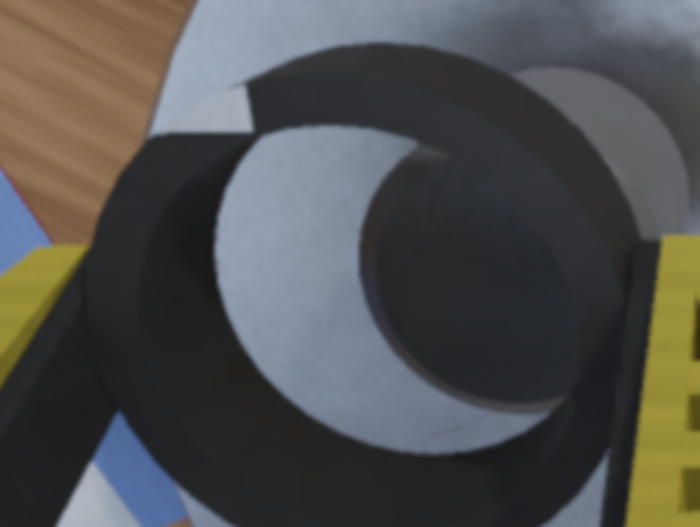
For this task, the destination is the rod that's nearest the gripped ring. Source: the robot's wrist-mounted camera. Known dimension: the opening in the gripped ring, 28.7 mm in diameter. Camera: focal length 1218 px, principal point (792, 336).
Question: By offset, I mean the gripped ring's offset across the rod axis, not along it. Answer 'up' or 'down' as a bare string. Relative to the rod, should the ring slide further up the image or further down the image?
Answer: down
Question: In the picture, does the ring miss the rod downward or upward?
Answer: It misses upward in the picture.
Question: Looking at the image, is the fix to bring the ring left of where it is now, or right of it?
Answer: The fix is to bring it right.
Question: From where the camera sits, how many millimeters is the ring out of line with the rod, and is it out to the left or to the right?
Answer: 6.1 mm, to the left
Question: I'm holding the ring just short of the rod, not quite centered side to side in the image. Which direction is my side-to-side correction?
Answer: Rightward.
